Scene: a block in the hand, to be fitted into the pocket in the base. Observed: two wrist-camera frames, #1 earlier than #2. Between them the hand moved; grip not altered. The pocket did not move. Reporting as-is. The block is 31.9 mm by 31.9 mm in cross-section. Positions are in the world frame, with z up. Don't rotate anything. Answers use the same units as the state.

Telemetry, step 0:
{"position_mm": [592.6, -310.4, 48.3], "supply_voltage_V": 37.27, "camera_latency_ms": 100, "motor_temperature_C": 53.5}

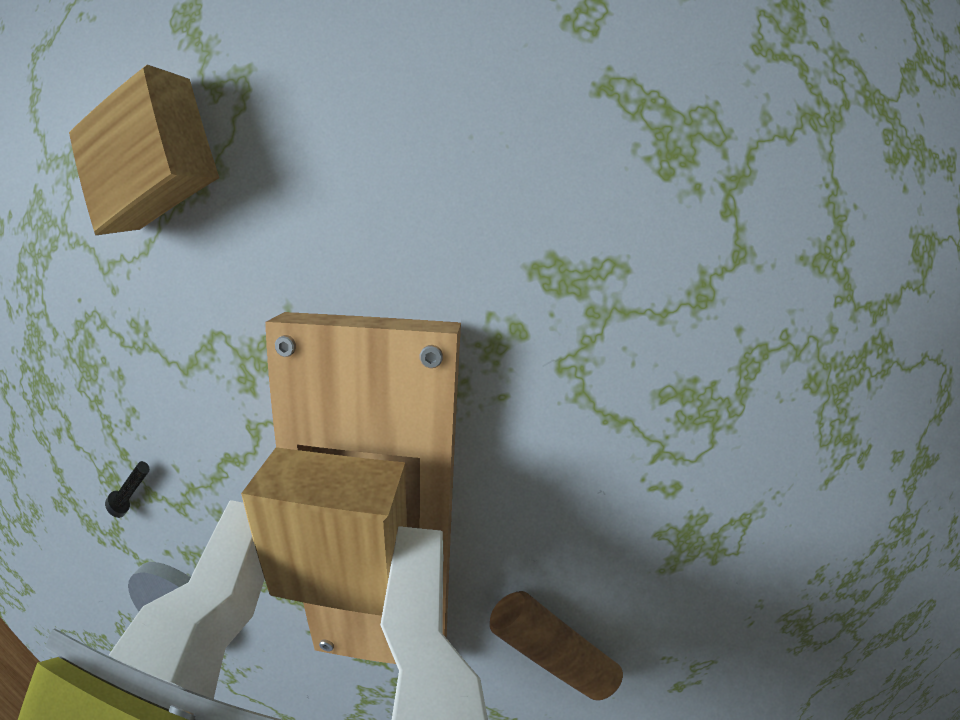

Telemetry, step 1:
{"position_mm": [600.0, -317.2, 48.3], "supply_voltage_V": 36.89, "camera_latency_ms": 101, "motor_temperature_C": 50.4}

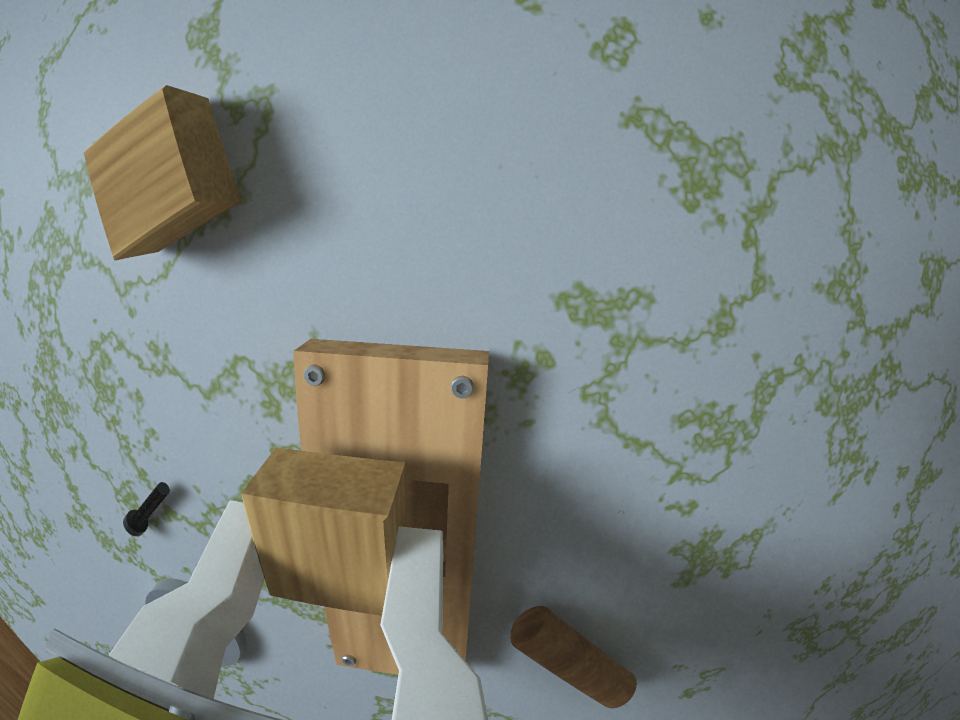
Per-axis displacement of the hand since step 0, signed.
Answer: [7.4, -6.8, 0.0]
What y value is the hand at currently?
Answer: -317.2
